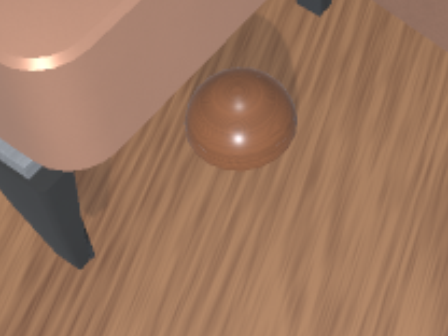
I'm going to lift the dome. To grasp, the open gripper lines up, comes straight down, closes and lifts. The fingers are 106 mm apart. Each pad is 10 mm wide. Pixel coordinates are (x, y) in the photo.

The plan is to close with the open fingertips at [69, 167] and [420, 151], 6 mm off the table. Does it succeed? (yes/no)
no
